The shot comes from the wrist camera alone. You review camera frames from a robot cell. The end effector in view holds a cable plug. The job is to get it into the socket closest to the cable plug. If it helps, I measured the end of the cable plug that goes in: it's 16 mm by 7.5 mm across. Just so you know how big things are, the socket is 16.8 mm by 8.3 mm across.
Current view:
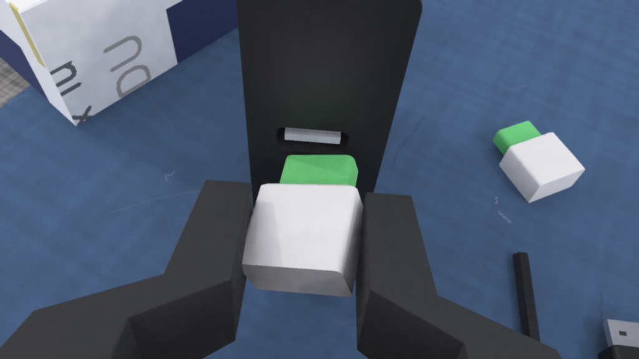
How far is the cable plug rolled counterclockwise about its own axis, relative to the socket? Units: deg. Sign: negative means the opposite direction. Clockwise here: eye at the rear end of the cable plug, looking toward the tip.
18
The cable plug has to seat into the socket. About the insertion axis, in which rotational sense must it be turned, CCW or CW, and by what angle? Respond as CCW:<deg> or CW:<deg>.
CW:18
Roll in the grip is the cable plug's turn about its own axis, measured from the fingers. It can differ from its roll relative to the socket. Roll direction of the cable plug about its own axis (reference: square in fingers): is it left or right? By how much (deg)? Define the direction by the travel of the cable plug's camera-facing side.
left, 18°
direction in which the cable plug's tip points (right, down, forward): [0.19, -0.82, 0.54]
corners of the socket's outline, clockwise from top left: (275, 126), (350, 132), (346, 155), (275, 149)
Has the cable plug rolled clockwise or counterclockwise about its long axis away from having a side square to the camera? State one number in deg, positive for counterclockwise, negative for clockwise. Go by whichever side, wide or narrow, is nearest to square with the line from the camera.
22
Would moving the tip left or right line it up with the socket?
left
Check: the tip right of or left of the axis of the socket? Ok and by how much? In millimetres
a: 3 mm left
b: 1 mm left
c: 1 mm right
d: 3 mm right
d
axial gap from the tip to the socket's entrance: 5 mm
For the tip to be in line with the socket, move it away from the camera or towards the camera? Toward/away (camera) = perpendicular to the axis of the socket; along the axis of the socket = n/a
towards
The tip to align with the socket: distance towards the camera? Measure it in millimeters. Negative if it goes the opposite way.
2
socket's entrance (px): (312, 141)
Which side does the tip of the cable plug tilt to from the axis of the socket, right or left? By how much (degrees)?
right, 8°
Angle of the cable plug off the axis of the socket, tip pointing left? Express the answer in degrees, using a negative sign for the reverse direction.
-8
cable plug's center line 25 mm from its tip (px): (299, 263)
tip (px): (322, 164)
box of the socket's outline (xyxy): [275, 126, 350, 155]
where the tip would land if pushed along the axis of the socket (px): (323, 148)
